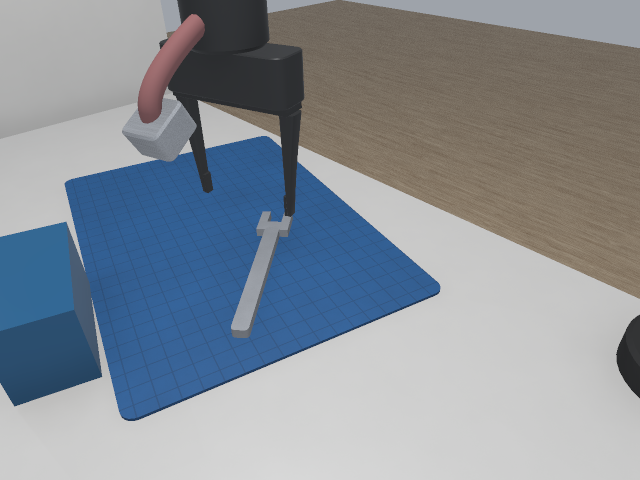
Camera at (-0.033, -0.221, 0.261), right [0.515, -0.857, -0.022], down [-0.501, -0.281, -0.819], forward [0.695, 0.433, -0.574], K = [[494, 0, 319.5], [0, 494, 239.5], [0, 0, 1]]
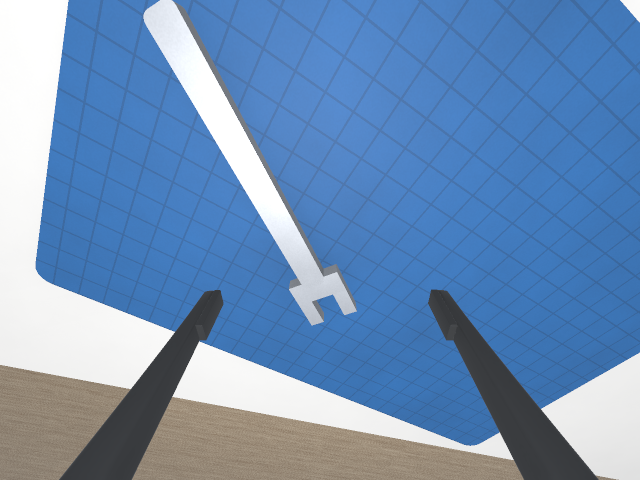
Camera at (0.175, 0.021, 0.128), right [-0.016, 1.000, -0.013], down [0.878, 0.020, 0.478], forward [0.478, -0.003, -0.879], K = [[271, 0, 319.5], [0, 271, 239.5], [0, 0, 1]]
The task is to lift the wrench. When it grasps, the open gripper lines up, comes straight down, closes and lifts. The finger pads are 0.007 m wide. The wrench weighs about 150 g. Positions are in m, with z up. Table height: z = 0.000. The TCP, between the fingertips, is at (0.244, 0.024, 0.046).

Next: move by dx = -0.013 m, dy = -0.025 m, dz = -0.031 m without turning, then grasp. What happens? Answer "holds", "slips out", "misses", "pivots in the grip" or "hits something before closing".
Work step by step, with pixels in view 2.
Open fingertips: (186, 229) and (358, 228)
Their height above the table: 0.016 m
Way in: clear.
Between the pads: nothing. They close 0.008 m short of it.
Answer: misses
